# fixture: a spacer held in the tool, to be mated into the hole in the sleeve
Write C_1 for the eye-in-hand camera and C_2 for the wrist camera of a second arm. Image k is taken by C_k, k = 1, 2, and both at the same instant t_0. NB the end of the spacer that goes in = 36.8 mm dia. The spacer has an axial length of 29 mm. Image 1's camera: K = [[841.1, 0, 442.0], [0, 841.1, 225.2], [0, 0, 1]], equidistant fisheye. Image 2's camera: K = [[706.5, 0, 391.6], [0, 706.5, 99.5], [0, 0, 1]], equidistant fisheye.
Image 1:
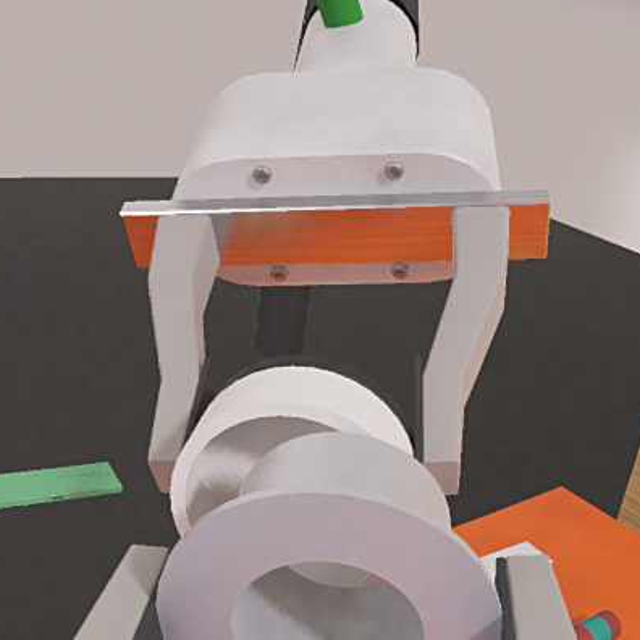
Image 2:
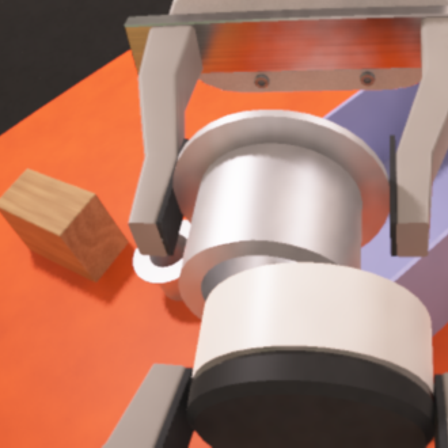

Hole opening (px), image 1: [289, 513]
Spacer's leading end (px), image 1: [342, 525]
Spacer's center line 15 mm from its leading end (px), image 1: [335, 578]
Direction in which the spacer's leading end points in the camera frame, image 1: [-0.03, -0.24, 0.97]
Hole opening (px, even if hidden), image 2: [317, 327]
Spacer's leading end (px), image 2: [268, 297]
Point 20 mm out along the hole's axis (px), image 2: [323, 246]
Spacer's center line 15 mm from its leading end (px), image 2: [275, 240]
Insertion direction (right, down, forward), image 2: [0.00, 0.66, -0.75]
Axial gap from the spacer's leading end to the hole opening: 5.9 mm
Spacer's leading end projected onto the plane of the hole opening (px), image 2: [265, 322]
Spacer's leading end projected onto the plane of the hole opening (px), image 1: [345, 508]
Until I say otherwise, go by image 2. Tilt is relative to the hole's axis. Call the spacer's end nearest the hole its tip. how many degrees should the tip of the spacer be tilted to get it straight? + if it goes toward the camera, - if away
-2°
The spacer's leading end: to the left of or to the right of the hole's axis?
Left
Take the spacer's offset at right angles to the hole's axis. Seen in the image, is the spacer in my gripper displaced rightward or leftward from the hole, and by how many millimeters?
Leftward, 10.1 mm
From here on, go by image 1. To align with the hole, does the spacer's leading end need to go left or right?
Left
